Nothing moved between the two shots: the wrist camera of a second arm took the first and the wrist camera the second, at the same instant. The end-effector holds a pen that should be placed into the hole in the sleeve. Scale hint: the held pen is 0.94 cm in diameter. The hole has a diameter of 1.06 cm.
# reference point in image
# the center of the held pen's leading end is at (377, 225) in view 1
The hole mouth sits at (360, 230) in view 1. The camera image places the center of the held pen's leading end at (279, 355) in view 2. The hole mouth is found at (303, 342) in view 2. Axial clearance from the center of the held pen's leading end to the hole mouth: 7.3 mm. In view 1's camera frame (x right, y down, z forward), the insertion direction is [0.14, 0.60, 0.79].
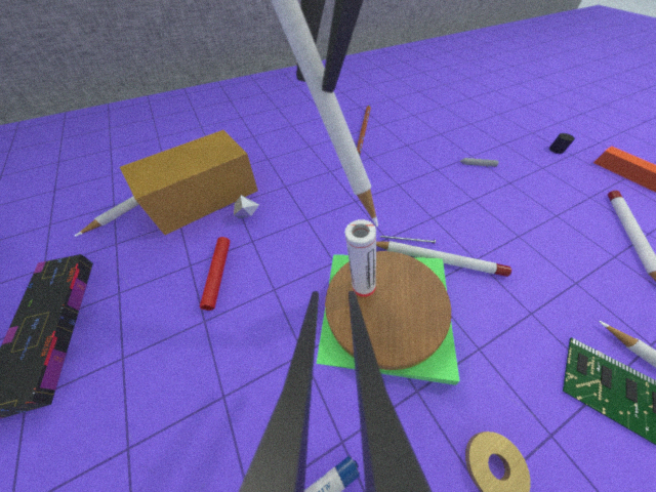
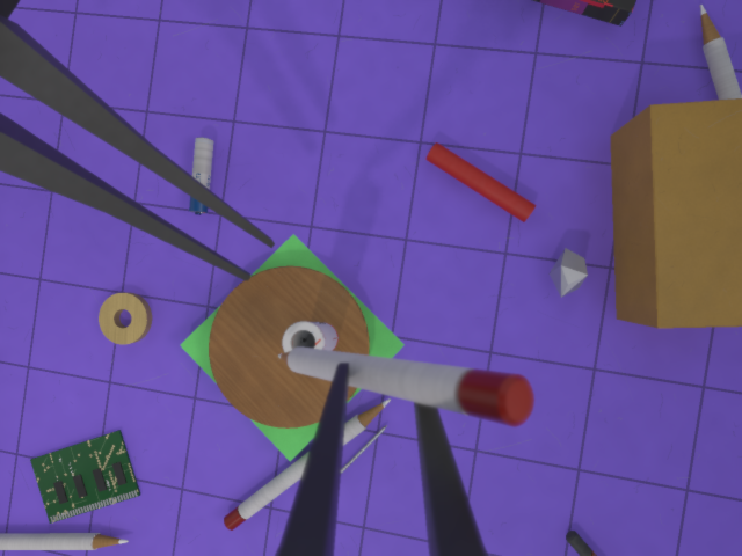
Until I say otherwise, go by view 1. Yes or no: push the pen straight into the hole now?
No. Swing the pen's back end 19.9 degrees right and 25.8 degrees closer to the camera, pivoting on its leading end. Move the pen 9.4 mm left and 3.1 mm farther from the camera. Then guide it straight in.
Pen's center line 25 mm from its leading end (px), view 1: (359, 183)
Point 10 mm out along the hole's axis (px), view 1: (359, 218)
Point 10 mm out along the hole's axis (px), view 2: (299, 343)
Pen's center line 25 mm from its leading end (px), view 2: (303, 360)
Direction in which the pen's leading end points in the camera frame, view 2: [-0.52, 0.07, 0.85]
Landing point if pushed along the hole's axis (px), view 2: (282, 354)
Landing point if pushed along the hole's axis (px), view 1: (377, 234)
